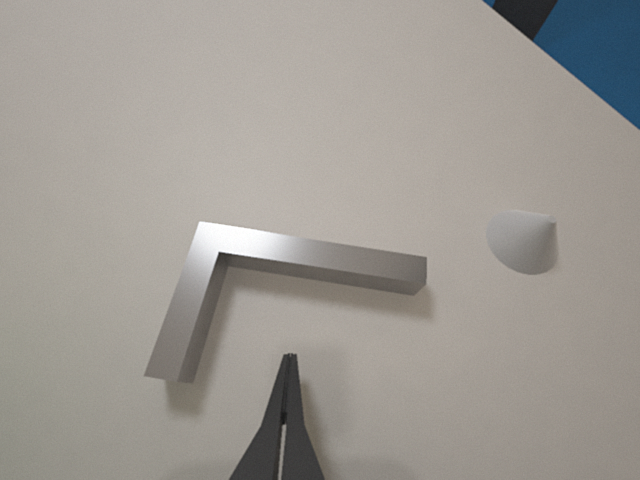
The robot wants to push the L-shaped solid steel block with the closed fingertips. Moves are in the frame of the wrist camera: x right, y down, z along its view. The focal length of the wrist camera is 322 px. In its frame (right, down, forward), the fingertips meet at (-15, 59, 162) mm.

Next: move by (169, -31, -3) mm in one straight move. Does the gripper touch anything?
No
